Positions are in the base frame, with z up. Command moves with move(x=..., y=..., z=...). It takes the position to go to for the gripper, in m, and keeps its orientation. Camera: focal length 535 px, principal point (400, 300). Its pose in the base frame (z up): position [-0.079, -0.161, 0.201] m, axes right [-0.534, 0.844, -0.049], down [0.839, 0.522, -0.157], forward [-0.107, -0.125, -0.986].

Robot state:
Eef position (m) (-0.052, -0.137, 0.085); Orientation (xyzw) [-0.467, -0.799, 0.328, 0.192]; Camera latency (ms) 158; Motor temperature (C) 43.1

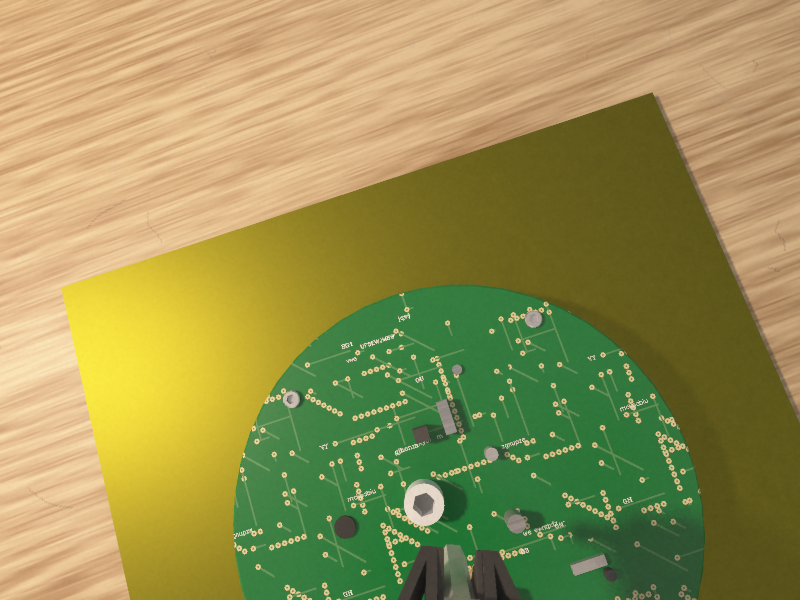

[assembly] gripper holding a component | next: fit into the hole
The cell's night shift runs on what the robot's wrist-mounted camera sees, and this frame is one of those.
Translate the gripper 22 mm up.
move(x=-0.052, y=-0.137, z=0.107)
